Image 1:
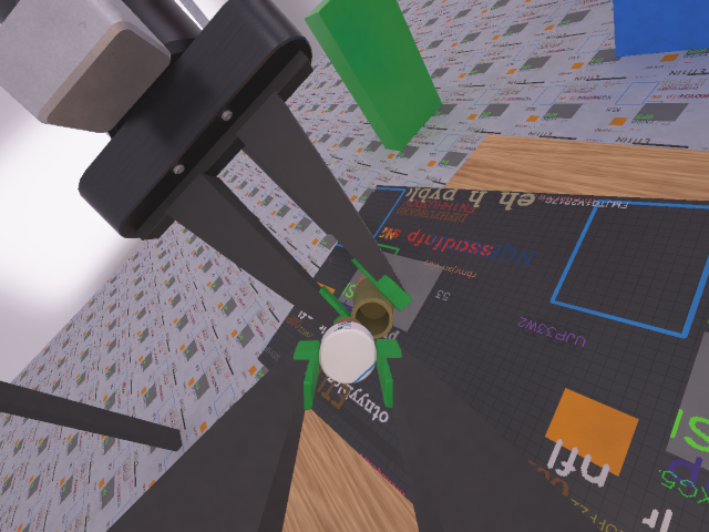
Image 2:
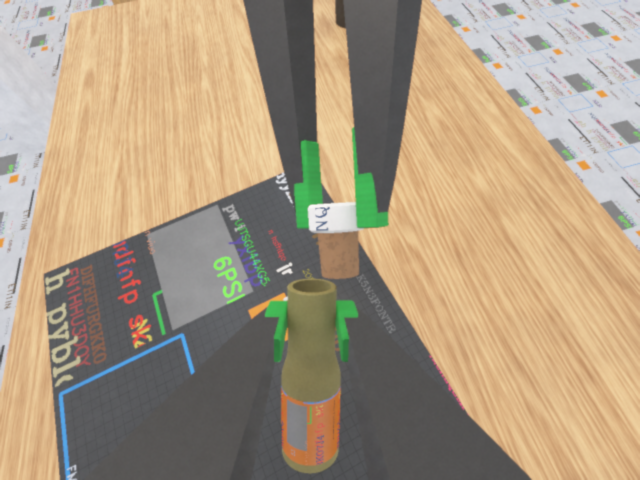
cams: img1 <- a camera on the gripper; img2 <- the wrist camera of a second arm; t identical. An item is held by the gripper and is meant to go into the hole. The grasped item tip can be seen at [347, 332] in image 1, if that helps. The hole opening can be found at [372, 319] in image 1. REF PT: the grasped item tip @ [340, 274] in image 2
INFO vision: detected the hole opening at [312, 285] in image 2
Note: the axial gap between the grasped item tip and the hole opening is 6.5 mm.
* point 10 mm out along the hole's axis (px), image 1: [371, 325]
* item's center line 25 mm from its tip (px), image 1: [347, 353]
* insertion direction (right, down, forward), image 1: [0.09, -0.14, 0.99]
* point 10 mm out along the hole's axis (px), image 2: [312, 263]
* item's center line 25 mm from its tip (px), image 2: [336, 213]
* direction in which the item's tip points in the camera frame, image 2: [0.07, 0.99, 0.10]
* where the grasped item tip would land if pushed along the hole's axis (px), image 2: [339, 289]
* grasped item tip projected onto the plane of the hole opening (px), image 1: [349, 328]
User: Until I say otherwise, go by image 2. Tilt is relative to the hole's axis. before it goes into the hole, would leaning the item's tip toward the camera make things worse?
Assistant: yes
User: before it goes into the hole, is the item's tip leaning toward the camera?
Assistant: yes
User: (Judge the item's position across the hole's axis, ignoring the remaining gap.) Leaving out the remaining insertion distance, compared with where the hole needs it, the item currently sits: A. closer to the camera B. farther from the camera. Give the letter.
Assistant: A
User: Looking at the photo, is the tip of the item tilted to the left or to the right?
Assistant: To the right.
